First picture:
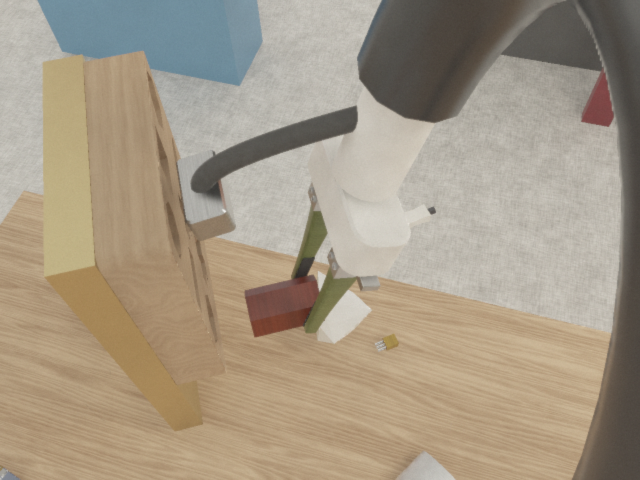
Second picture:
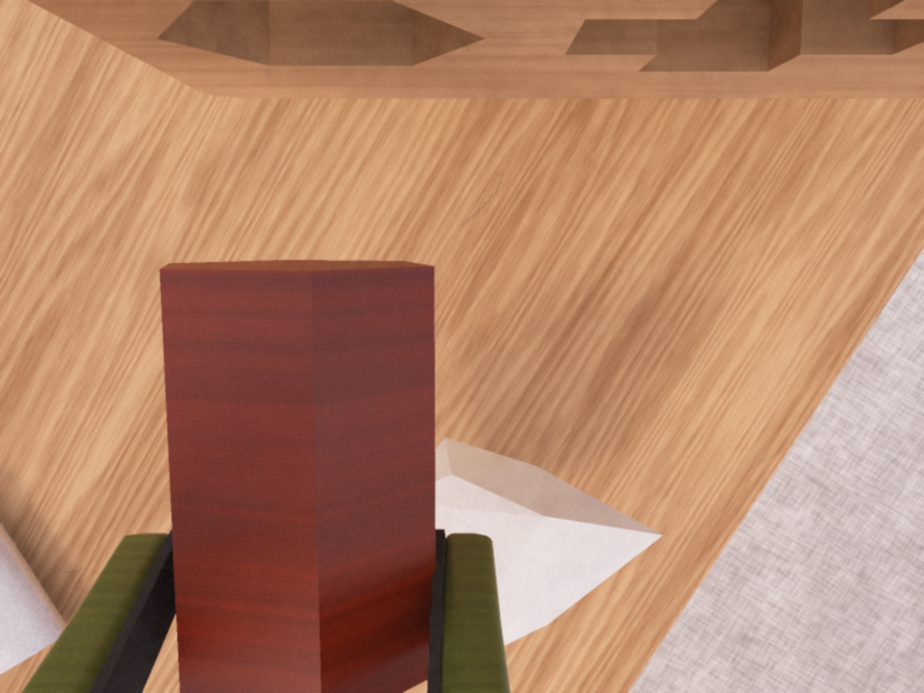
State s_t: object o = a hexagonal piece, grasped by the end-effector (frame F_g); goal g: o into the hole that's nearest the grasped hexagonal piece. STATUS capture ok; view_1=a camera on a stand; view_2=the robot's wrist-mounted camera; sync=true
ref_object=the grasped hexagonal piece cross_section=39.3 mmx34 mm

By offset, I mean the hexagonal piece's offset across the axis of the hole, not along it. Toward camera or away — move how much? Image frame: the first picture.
2.0 mm away from the camera.

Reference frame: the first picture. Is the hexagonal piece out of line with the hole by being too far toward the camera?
Yes

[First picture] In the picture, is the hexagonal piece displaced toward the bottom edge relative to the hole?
Yes

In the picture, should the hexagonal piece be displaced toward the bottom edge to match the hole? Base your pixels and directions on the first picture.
No
